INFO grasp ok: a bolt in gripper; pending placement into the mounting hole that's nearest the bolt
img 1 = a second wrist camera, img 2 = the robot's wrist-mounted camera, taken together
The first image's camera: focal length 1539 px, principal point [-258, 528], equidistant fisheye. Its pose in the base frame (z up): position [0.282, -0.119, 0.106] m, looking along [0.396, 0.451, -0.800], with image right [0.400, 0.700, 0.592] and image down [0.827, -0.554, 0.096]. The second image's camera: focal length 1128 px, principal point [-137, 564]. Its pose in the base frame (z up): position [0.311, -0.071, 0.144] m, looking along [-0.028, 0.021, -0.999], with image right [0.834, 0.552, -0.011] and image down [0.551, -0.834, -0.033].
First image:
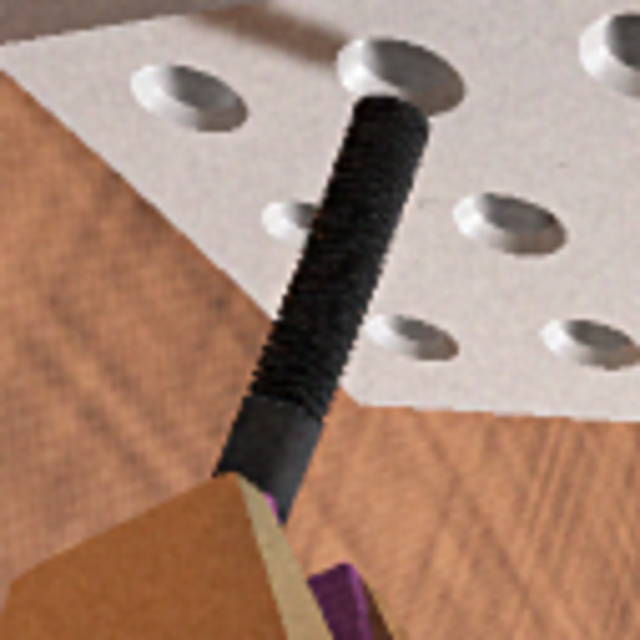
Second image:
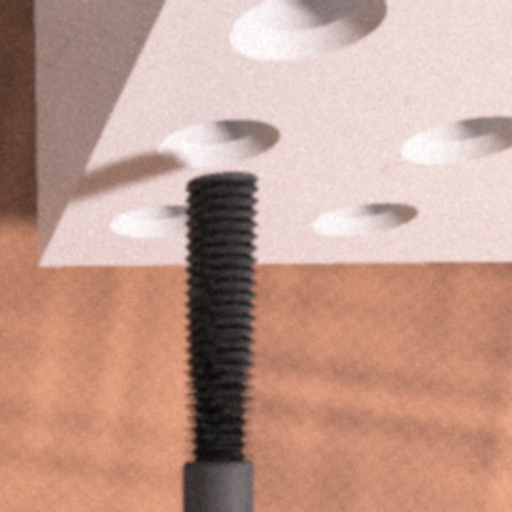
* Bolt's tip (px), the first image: [394, 115]
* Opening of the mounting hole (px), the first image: [400, 78]
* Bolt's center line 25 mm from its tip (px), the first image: [275, 434]
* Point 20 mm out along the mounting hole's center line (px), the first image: [339, 326]
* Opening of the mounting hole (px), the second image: [218, 143]
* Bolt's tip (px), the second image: [221, 179]
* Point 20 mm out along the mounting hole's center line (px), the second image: [223, 381]
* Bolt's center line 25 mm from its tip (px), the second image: [218, 479]
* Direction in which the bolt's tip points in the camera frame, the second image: [-0.01, -1.00, -0.09]
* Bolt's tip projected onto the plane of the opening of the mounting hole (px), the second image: [221, 143]
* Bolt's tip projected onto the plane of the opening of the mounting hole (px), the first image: [402, 79]
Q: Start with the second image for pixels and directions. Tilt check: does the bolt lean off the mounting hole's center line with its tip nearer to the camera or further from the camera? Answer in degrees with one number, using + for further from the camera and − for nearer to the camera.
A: -7
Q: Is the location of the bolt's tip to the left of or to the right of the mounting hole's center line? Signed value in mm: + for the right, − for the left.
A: 0.2
